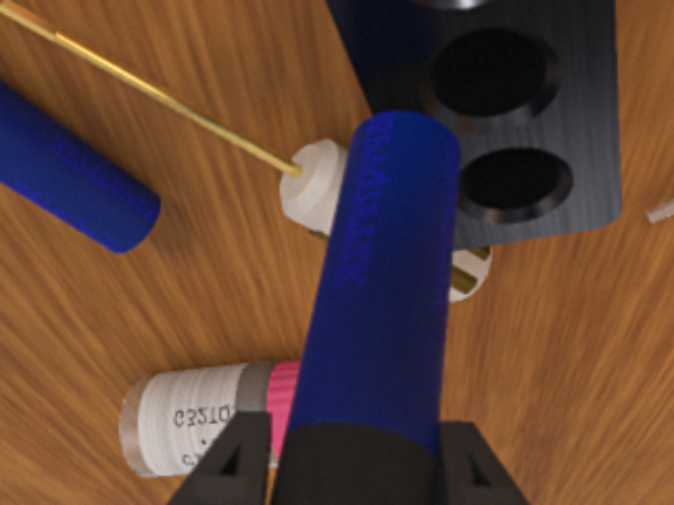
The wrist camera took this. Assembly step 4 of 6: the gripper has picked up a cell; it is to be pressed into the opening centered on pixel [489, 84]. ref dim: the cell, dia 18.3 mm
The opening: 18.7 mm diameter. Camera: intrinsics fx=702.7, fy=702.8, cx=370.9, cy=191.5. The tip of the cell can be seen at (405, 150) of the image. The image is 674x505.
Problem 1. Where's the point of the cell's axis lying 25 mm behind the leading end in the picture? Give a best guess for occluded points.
(386, 277)

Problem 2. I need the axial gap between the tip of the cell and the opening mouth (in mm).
6 mm

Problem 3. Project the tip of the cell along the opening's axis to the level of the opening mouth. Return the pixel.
(404, 126)

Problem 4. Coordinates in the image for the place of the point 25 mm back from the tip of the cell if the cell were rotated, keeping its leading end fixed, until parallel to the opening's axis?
(409, 280)

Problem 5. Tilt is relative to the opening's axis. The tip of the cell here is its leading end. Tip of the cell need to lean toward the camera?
Yes

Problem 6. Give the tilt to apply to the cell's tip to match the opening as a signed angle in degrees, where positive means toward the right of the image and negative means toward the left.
-8°

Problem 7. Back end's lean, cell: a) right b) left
b

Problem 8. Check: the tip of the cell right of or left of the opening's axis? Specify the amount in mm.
Left, 14 mm

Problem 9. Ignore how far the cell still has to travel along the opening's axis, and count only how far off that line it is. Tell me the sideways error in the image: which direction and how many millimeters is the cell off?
Left, 14 mm

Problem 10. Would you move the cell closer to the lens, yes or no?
Yes

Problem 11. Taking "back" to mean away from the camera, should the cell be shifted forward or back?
forward
